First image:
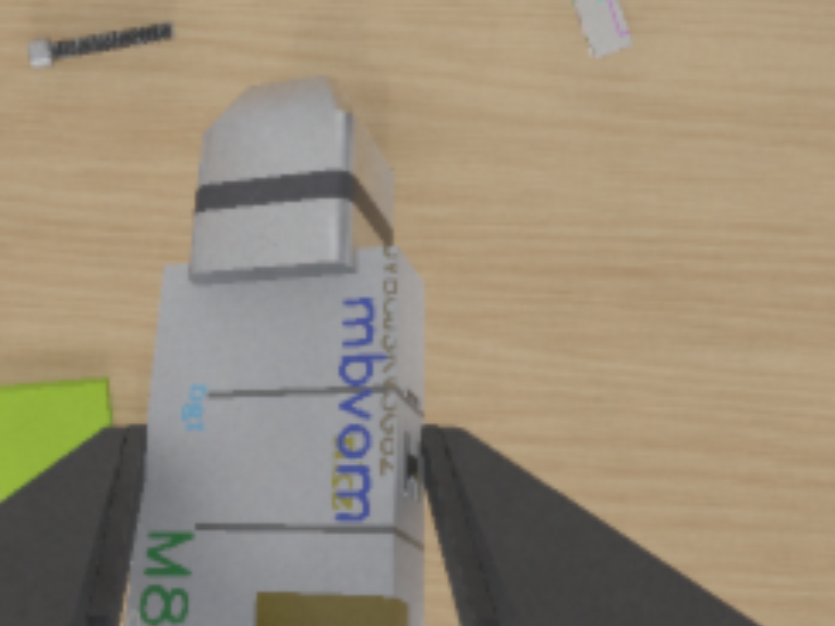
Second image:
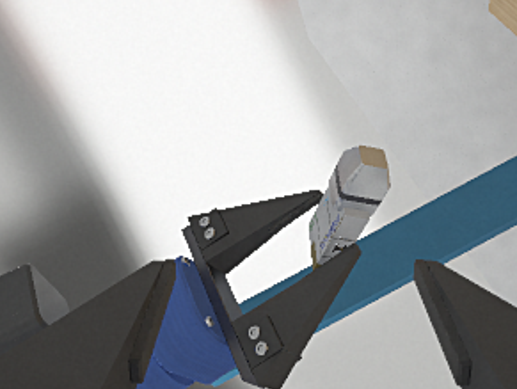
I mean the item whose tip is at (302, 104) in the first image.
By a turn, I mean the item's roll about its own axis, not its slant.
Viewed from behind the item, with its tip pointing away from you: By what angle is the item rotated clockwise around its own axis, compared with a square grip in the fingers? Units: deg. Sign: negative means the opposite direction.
-22.0
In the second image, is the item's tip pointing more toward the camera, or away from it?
Toward
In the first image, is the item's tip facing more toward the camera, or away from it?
Away
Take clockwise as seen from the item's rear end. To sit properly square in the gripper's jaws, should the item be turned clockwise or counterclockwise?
Clockwise
